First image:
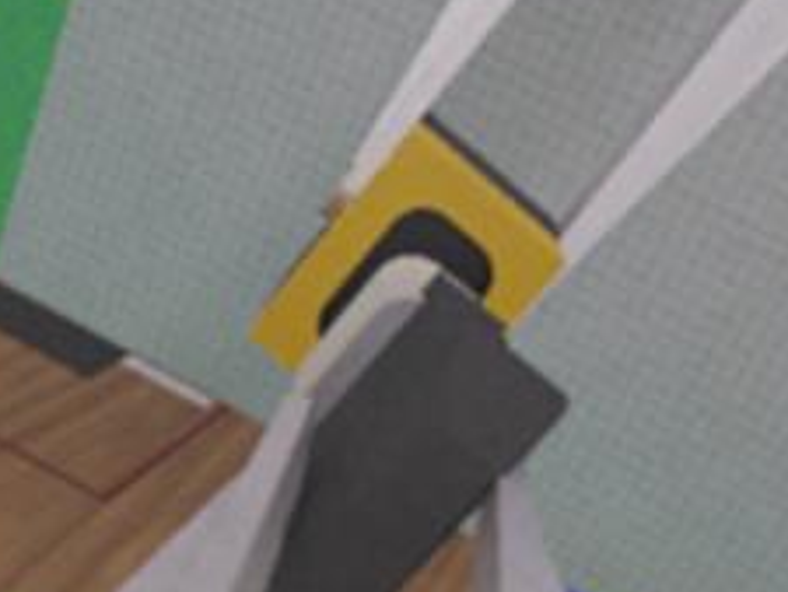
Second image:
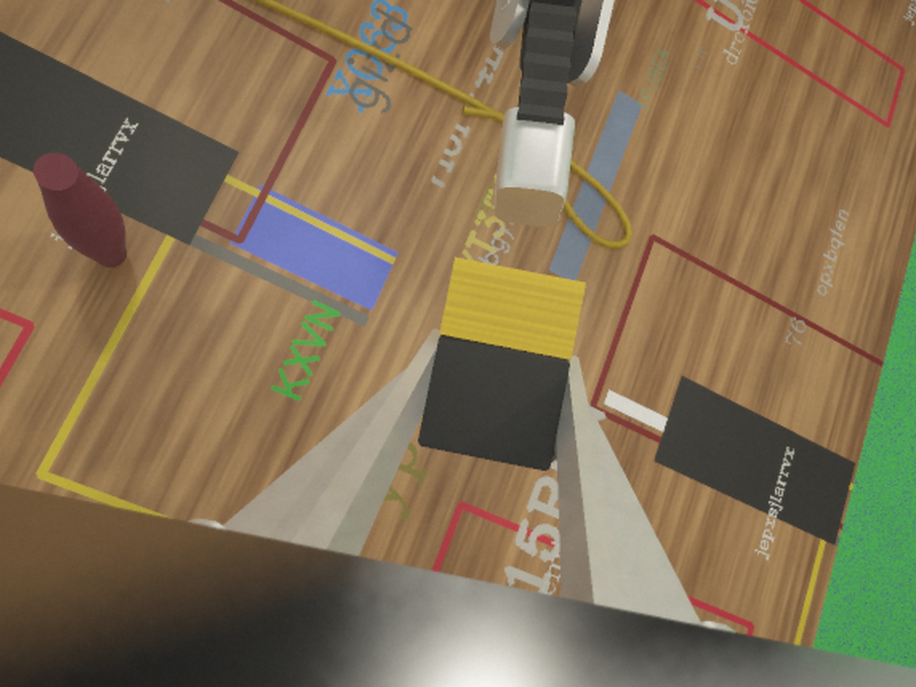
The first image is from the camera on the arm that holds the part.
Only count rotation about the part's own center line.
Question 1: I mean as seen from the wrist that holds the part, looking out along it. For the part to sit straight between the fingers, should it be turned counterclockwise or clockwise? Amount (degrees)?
counterclockwise, 29.2°
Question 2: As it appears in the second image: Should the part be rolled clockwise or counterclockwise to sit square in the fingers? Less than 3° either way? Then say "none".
clockwise
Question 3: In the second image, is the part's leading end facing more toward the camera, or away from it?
toward
